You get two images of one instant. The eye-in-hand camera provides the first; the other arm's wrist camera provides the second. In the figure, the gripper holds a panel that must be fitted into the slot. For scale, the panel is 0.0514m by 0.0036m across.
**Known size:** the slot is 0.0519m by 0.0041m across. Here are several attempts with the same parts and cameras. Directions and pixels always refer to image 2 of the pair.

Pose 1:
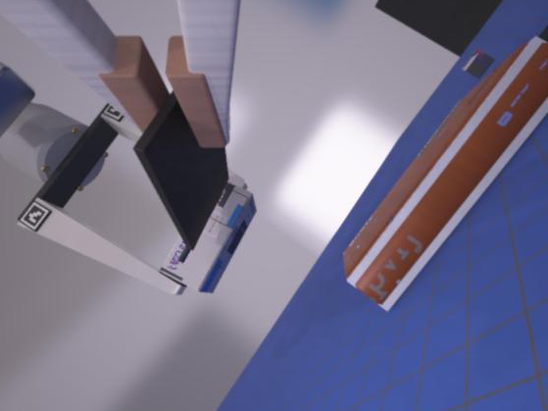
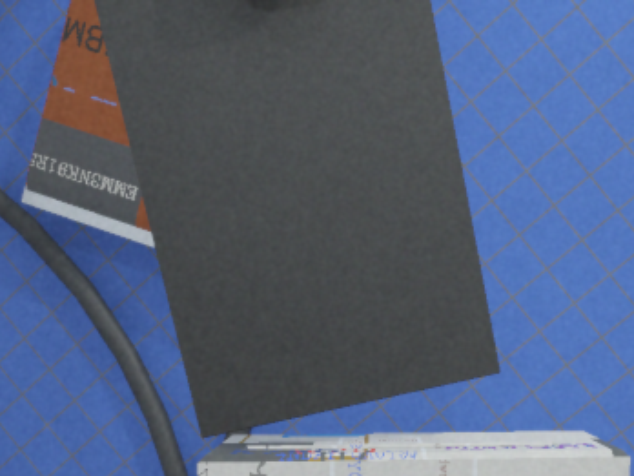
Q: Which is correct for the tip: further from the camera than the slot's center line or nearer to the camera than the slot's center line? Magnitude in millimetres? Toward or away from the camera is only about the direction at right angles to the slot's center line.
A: Further, 2.3 mm
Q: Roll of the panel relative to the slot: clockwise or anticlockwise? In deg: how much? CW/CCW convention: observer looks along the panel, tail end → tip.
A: Anticlockwise, 7 degrees
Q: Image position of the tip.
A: [354, 404]
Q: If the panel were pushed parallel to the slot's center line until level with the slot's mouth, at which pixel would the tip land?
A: [354, 444]

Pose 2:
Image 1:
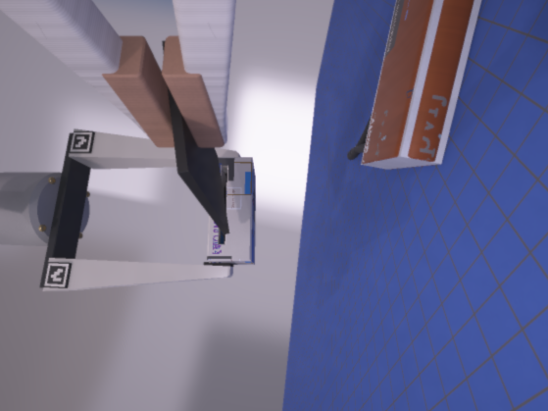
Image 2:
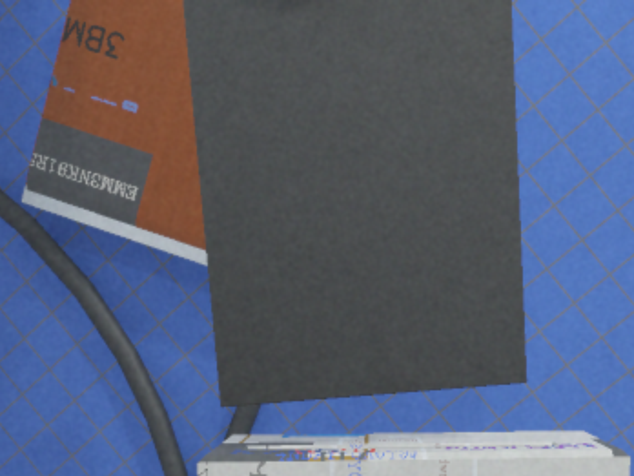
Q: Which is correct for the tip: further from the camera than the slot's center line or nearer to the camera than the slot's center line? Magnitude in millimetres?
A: Nearer, 0.4 mm
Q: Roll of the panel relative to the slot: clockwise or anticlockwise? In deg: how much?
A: Anticlockwise, 11 degrees
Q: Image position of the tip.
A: [378, 394]
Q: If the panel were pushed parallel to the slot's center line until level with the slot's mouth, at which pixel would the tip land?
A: [378, 446]

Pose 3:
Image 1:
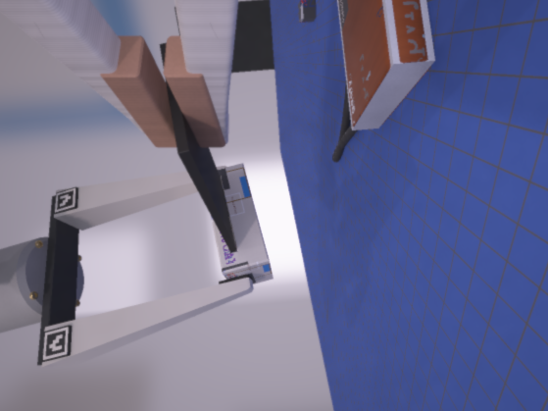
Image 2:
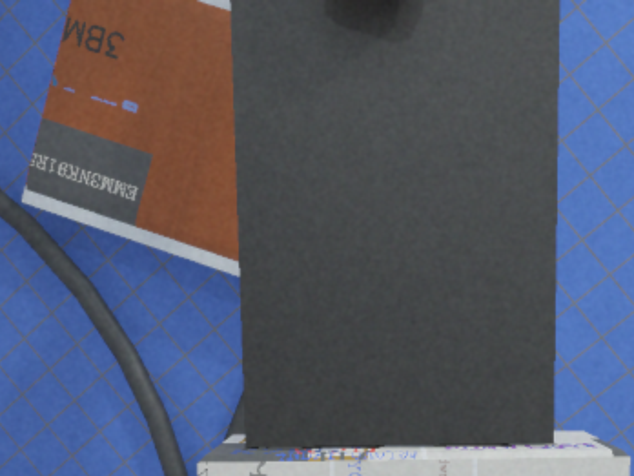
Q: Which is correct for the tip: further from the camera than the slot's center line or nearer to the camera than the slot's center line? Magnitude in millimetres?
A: 0.0 mm
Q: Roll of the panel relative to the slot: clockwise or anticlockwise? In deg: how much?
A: 0 degrees
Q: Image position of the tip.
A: [400, 444]
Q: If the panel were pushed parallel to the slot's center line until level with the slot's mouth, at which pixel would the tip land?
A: [400, 445]

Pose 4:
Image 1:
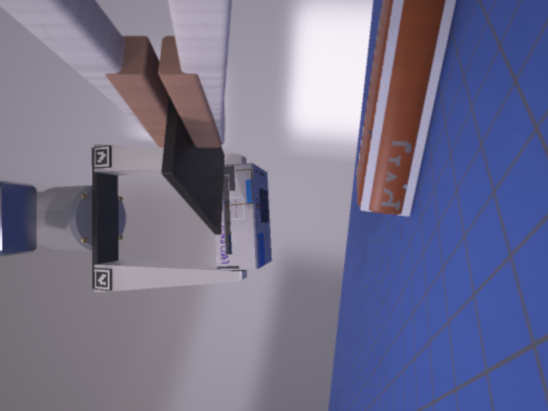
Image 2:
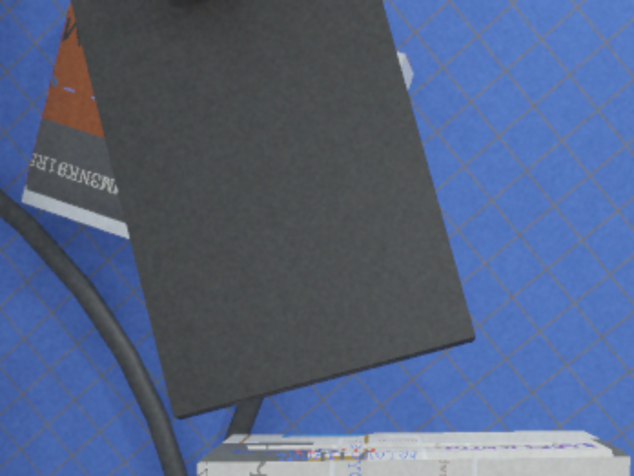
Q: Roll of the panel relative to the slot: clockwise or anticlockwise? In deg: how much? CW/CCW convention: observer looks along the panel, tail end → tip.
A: Clockwise, 1 degree
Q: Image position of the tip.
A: [326, 379]
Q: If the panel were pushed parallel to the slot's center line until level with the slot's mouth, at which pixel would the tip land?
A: [328, 446]

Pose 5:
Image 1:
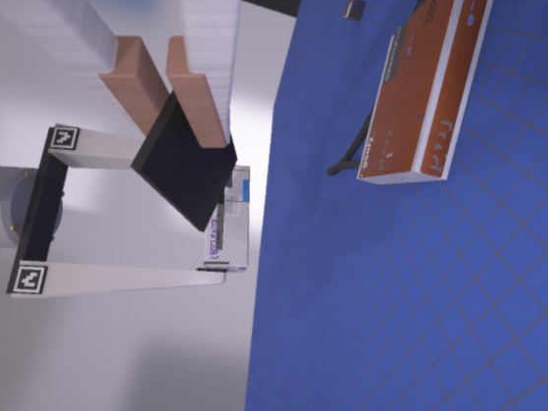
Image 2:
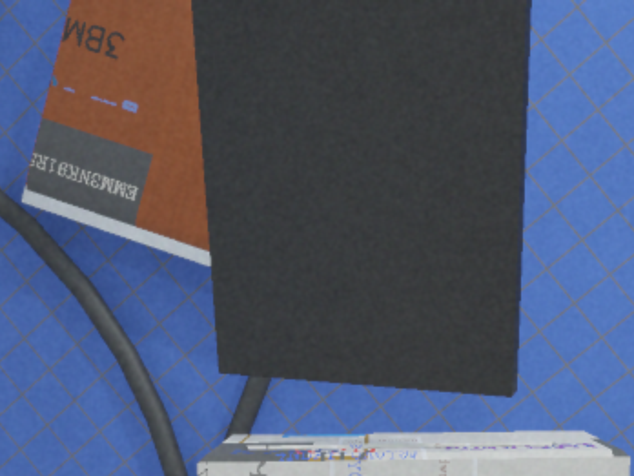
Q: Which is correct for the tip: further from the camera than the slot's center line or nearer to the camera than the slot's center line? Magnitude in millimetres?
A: Nearer, 1.8 mm
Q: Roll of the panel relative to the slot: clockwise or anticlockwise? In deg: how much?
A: Clockwise, 22 degrees
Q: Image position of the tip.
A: [361, 382]
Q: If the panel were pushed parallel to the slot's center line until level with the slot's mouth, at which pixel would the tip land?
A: [362, 447]

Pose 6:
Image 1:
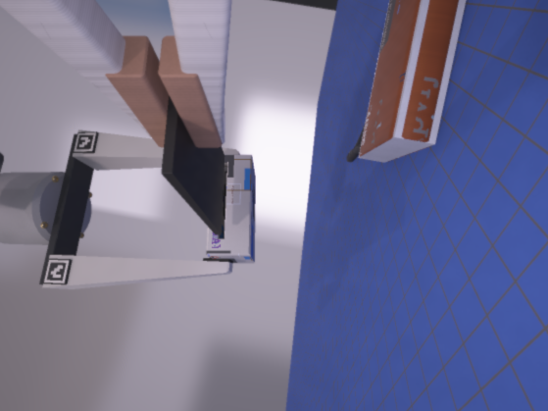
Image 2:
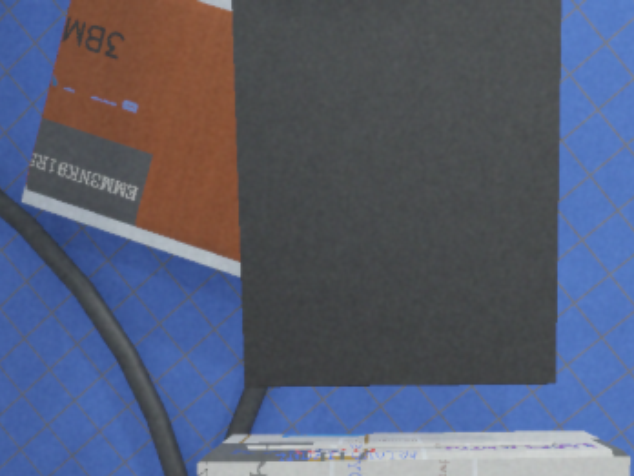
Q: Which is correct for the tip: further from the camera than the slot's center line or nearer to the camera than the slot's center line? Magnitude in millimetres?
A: 0.0 mm
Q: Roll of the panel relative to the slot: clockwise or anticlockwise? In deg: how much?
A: 0 degrees
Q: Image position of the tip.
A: [401, 385]
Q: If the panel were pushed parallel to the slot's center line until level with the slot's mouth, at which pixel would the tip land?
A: [401, 445]
